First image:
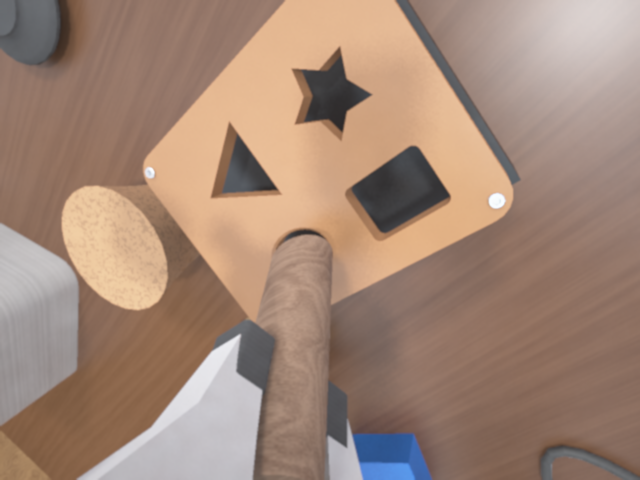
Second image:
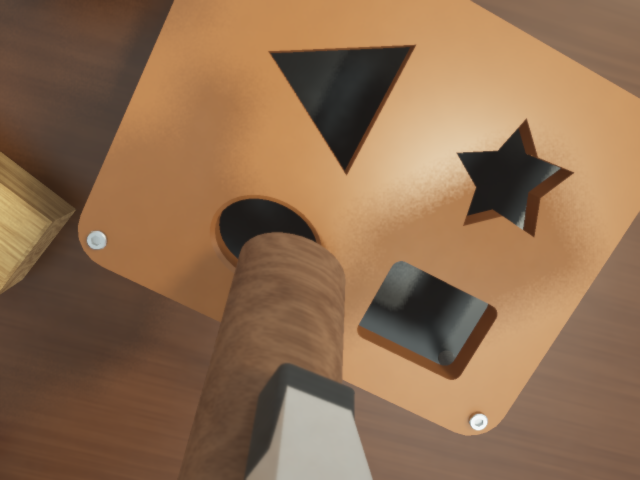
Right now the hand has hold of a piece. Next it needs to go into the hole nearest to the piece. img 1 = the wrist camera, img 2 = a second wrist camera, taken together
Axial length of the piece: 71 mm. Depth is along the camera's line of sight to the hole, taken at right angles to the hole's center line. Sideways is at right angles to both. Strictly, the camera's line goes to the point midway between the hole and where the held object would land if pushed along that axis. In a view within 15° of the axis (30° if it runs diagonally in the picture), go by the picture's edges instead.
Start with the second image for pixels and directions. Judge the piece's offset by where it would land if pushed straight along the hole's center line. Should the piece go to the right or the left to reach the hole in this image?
The left
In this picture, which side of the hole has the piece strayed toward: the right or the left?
It has strayed toward the right.
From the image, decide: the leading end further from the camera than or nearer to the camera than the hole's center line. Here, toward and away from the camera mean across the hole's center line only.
further
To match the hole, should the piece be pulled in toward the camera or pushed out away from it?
Pulled in
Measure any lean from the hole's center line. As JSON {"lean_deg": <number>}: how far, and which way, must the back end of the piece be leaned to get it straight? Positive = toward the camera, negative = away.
{"lean_deg": 21}
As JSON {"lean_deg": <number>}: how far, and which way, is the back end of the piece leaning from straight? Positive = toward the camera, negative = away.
{"lean_deg": -21}
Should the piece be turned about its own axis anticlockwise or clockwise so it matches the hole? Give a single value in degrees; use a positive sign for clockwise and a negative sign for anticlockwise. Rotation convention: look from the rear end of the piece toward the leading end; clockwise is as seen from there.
0
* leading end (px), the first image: (301, 259)
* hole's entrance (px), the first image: (300, 255)
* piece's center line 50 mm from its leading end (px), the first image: (281, 394)
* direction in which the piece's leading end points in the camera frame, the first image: [0.05, -0.57, 0.82]
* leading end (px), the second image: (292, 270)
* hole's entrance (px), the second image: (266, 242)
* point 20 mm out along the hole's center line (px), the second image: (259, 268)
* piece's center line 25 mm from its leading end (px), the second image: (279, 357)
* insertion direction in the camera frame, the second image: [-0.02, -0.24, 0.97]
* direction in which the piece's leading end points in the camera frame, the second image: [0.05, -0.57, 0.82]
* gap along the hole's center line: 11.3 mm
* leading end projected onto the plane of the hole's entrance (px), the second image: (294, 255)
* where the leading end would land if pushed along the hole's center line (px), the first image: (313, 246)
